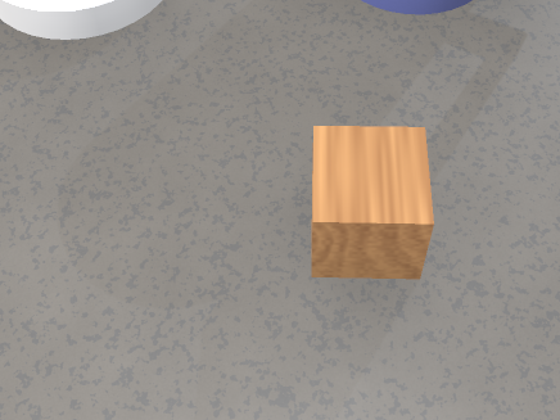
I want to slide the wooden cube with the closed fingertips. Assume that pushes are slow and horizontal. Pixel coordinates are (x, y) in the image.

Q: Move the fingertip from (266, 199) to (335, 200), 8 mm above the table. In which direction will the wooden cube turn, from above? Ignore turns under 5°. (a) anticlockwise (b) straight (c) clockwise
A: c
